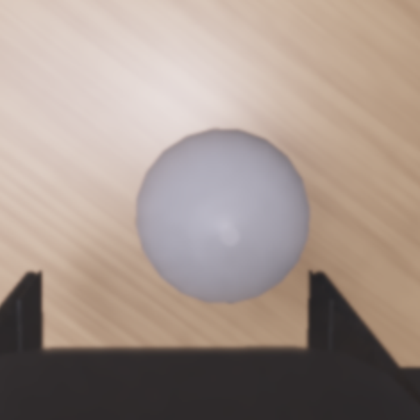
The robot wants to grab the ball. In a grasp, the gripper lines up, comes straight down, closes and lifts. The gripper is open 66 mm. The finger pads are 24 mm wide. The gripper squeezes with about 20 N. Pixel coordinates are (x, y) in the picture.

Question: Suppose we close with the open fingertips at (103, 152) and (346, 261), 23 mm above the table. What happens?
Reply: It's held firmly, and lifts cleanly.
